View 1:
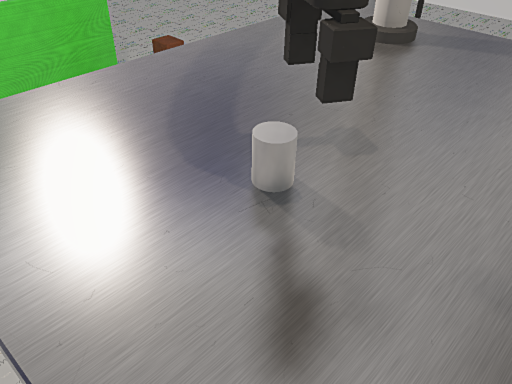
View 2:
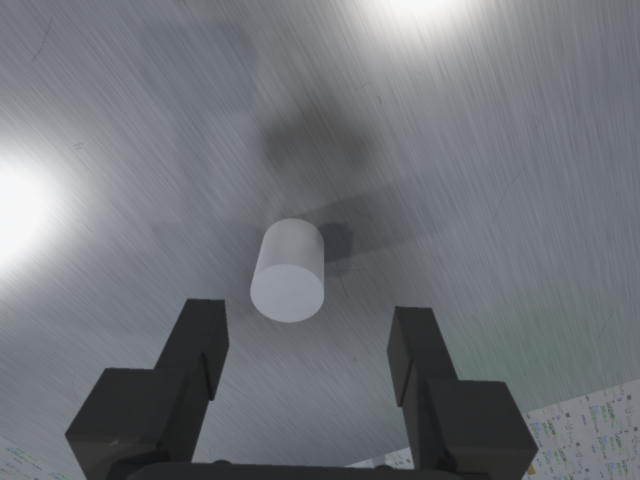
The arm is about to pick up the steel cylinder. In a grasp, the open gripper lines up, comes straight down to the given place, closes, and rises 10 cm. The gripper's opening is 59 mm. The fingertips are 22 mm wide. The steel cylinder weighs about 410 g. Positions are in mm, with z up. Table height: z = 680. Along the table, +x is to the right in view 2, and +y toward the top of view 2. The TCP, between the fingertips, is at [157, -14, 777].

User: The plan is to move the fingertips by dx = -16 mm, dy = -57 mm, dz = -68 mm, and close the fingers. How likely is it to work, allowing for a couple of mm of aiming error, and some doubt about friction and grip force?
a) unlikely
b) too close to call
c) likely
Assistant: a

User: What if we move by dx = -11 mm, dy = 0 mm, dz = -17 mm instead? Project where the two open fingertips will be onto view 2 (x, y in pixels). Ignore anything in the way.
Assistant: [209, 292] and [356, 298]

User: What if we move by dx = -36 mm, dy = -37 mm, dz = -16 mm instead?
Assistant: [165, 358] and [297, 363]

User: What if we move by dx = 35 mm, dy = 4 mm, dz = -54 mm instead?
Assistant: [324, 237] and [447, 242]

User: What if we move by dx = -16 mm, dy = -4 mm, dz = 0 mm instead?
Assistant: [184, 331] and [344, 337]

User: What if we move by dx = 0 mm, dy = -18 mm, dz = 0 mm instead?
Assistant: [233, 358] and [385, 364]

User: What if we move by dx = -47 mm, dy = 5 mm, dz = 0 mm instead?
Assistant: [94, 312] and [261, 318]

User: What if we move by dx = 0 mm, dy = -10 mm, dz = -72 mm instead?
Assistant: [258, 243] and [367, 248]

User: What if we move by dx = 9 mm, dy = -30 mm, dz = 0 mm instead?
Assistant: [258, 378] and [405, 383]
